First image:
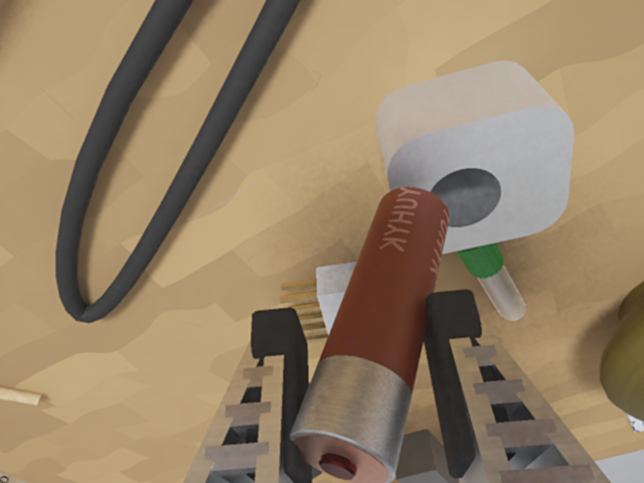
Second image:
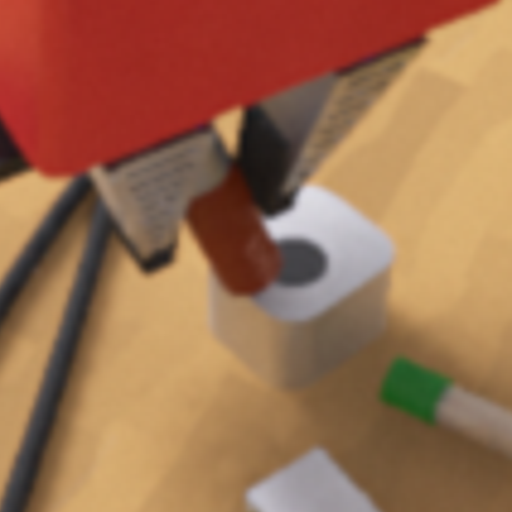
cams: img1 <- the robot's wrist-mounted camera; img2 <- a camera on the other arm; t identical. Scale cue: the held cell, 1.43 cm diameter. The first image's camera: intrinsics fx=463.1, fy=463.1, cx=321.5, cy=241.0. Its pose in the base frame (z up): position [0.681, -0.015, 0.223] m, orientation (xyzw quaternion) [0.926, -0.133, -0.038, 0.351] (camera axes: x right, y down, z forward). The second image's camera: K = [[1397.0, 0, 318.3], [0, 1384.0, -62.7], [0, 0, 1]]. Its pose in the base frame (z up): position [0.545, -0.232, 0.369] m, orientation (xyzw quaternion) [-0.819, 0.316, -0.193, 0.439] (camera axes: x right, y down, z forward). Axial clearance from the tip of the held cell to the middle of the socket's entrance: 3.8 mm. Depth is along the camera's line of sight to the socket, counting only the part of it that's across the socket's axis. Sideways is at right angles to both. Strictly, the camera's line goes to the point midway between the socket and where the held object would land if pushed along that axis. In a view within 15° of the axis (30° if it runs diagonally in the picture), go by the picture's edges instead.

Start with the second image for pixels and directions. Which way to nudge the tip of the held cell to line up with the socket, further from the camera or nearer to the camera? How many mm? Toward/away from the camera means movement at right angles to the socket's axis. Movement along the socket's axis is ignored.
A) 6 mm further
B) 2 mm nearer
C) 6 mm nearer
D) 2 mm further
A
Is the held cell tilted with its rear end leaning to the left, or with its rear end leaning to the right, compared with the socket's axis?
Left
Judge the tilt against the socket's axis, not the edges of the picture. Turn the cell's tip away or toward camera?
toward
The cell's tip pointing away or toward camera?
away
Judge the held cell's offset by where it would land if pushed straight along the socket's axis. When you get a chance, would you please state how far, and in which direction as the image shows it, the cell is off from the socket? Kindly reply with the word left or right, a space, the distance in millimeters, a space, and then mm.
left 9 mm
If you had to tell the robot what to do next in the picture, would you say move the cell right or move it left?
I'd say move it right.
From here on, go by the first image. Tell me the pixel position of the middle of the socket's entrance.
(463, 199)
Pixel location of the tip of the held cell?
(413, 214)
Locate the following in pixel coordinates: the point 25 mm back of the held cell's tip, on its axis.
(384, 311)
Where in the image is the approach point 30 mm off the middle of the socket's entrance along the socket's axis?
(511, 312)
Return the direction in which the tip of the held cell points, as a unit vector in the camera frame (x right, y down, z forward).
[0.32, -0.67, 0.67]
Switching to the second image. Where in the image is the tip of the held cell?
(249, 267)
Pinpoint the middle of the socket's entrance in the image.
(294, 261)
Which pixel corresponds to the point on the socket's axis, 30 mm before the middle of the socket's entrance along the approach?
(298, 157)
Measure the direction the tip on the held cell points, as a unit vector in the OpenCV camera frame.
[0.24, 0.68, 0.69]
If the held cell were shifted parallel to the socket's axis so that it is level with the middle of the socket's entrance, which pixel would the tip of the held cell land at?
(249, 280)
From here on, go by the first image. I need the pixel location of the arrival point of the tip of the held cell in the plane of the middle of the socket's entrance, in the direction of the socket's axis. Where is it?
(410, 203)
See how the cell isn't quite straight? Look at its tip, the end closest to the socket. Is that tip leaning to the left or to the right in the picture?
Right
